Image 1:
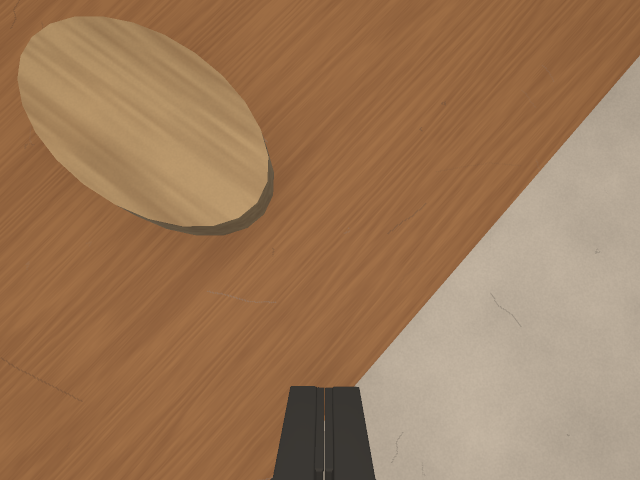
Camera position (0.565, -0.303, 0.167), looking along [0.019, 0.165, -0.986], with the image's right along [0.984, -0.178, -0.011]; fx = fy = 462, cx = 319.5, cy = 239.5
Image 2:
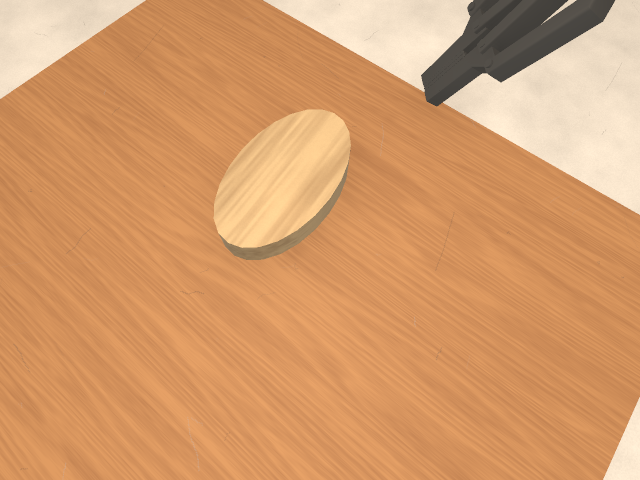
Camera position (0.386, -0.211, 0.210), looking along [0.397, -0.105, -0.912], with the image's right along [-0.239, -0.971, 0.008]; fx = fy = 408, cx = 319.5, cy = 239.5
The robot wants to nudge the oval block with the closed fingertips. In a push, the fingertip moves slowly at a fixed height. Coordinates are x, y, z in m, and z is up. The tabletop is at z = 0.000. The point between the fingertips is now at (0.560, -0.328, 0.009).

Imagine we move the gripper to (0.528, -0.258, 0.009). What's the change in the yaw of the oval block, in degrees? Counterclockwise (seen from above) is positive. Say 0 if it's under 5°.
0
